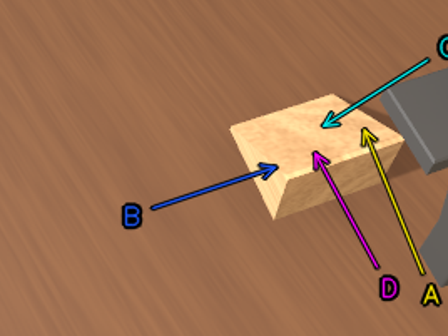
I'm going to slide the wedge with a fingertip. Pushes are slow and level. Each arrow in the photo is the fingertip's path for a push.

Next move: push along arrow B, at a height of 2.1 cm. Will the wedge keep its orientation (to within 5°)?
Yes
